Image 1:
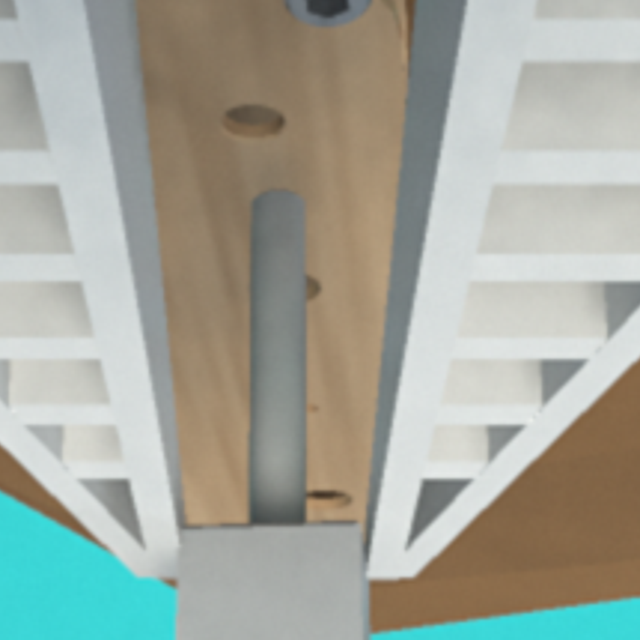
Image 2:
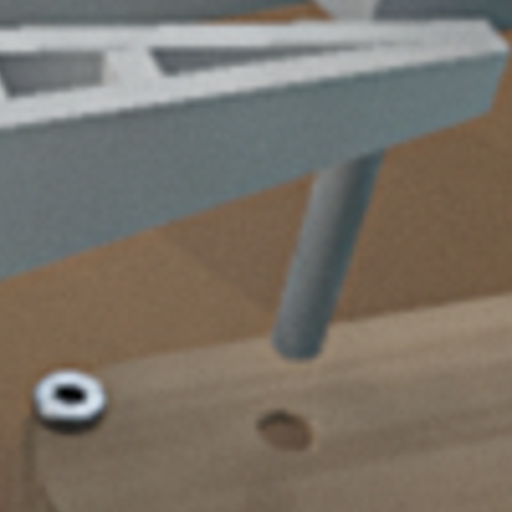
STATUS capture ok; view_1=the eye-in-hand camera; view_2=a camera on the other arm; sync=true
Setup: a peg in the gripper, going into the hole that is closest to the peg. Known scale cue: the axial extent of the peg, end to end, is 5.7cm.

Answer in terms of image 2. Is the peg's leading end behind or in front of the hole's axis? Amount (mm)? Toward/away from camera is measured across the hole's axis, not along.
1.6 mm behind
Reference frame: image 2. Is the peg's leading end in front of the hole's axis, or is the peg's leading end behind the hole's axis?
behind
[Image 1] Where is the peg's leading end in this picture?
[278, 200]
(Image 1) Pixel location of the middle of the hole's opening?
[252, 123]
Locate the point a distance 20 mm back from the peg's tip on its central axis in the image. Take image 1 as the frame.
[277, 419]
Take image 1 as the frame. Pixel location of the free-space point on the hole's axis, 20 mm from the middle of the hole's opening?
[251, 335]
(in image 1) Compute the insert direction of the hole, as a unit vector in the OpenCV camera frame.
[0.00, -0.95, 0.31]
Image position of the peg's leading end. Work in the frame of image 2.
[294, 348]
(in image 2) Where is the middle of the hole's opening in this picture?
[288, 430]
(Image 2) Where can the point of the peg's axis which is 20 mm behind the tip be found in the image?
[357, 141]
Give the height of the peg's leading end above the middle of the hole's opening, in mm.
7.7
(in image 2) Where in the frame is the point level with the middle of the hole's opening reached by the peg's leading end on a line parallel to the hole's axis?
[274, 415]
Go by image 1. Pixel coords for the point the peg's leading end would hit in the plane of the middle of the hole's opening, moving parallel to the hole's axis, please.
[278, 120]
